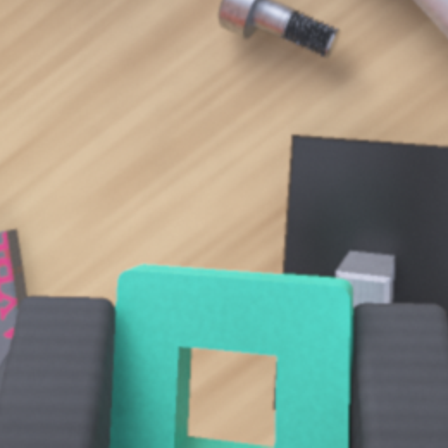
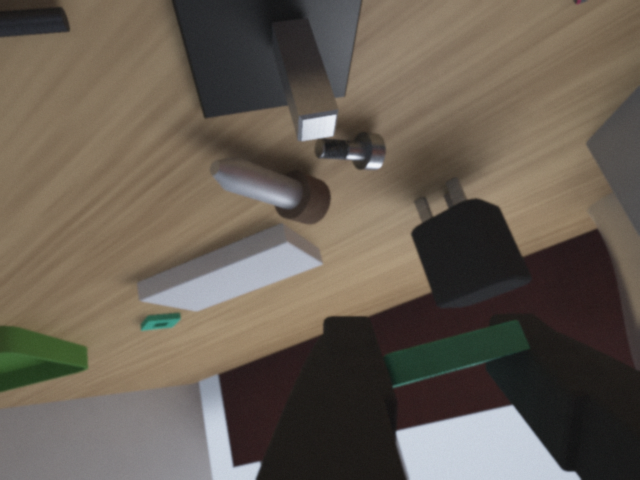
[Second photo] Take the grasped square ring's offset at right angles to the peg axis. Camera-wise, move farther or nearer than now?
Nearer
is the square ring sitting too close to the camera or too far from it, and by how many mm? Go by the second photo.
too far from the camera, 3 mm
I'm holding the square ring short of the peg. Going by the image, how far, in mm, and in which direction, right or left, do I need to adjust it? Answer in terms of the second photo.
9 mm, left
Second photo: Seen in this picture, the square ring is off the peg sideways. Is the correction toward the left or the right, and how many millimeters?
Toward the left, 9 mm
